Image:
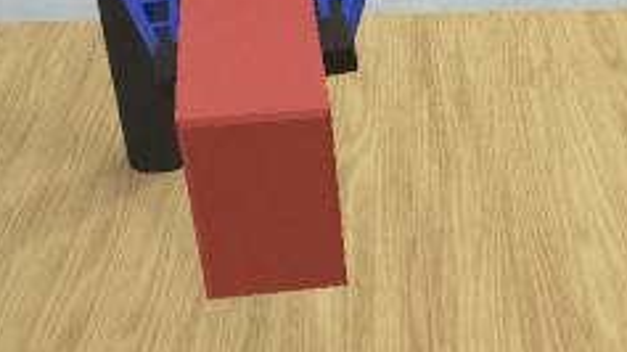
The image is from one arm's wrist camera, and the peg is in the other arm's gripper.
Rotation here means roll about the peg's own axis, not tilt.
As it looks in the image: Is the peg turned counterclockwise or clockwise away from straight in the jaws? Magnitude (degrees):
Clockwise, 7°
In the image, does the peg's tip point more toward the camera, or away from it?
Toward
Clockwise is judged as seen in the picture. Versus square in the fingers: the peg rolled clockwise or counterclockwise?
Clockwise
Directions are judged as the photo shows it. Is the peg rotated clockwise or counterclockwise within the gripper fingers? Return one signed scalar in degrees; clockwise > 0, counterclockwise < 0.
7
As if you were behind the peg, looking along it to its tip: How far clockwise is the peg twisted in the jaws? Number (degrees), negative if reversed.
-7
